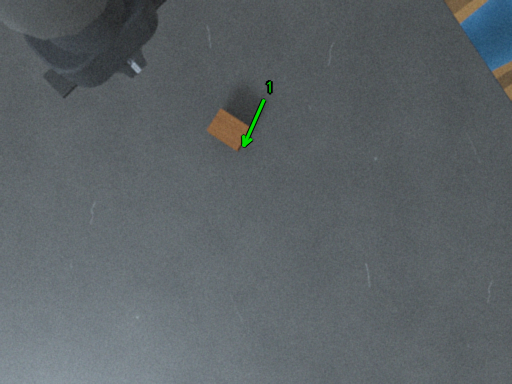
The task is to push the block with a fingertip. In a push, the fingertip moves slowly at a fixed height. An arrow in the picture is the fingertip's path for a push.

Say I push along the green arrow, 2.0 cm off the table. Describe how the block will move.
It slides, and turns clockwise by about 55° (seen from above).

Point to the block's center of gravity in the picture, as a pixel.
[229, 130]
